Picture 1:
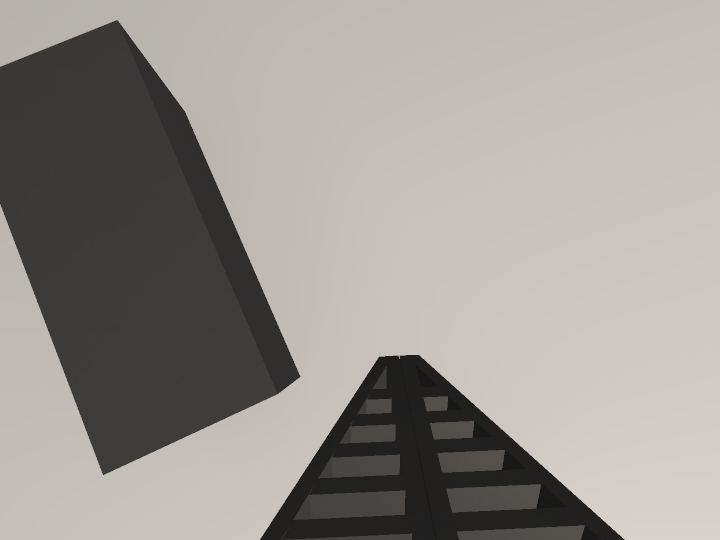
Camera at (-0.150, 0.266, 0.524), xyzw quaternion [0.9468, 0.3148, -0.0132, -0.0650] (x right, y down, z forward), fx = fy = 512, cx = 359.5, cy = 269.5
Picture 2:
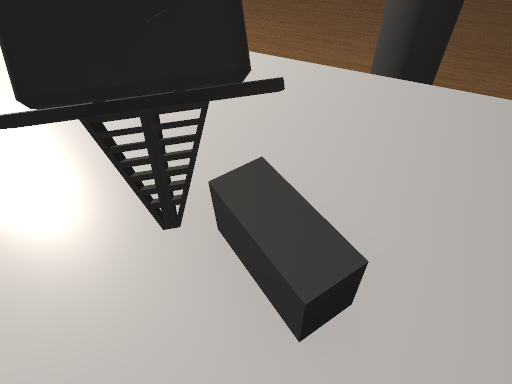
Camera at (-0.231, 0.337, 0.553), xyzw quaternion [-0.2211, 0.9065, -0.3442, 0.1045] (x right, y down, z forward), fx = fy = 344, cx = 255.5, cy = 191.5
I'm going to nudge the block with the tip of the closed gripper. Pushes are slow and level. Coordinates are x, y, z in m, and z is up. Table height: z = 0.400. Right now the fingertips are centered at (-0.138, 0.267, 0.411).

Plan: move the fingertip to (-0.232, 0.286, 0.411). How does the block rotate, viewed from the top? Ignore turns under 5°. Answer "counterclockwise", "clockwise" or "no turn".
counterclockwise
